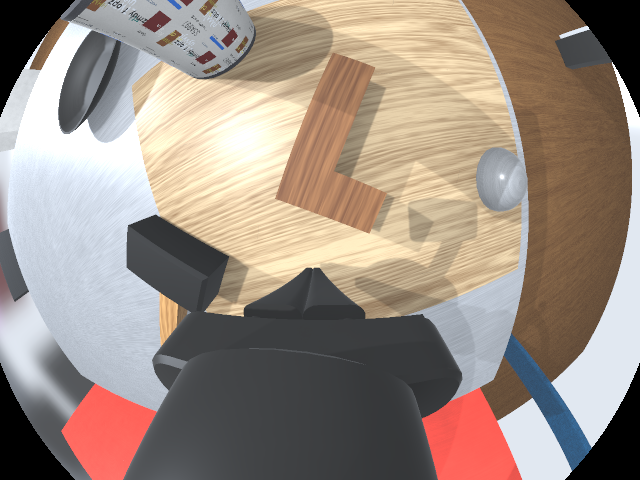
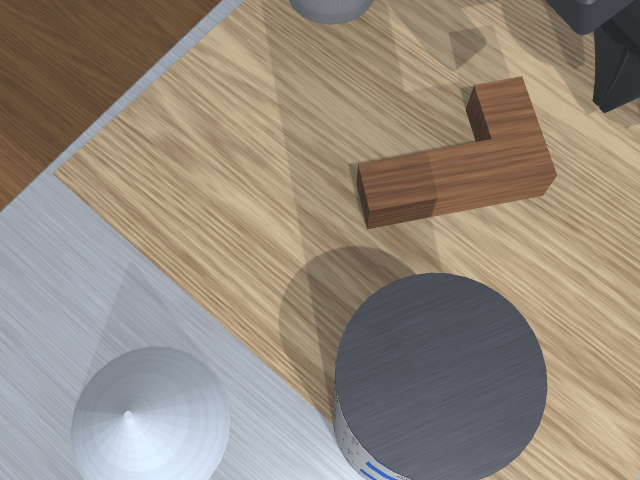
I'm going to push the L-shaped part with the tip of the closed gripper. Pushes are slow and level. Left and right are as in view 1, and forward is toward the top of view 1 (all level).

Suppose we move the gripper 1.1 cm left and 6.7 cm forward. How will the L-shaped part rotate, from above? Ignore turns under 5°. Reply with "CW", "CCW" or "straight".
CW

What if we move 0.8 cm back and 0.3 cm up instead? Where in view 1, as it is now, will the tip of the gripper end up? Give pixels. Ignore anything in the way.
[313, 284]
